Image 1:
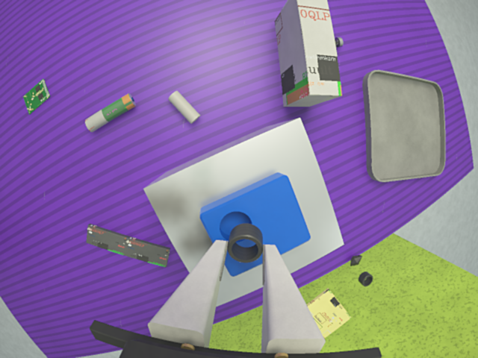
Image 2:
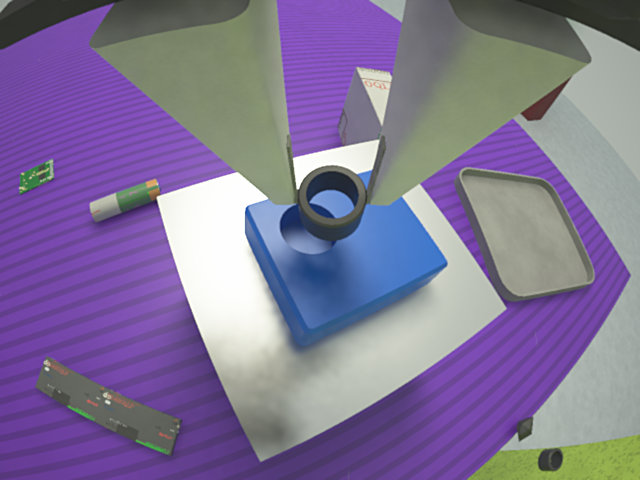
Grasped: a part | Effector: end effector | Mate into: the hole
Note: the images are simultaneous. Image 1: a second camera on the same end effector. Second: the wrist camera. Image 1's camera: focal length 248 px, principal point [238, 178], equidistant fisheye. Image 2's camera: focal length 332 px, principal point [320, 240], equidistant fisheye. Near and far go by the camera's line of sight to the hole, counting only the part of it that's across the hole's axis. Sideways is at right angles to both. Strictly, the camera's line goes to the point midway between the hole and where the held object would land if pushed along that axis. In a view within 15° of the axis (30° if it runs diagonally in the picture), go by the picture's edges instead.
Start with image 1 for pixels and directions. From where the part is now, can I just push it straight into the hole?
No. Swing the part's rear end 16° right and 8° to the near side, pivoting on its leading end. Shift the part 4 mm left and 4 mm to the near side. Then push it straight in.
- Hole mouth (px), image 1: [236, 227]
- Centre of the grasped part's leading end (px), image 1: [246, 237]
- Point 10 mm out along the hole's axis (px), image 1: [237, 231]
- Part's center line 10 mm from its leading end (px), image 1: [245, 246]
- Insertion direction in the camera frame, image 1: [-0.13, -0.14, 0.98]
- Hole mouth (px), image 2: [309, 227]
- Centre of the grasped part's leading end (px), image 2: [331, 211]
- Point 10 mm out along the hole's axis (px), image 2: [314, 212]
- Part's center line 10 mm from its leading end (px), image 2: [332, 199]
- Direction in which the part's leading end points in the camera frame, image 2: [0.00, 0.31, 0.95]
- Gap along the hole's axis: 15 mm
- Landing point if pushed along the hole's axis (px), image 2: [322, 233]
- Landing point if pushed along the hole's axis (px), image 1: [242, 230]
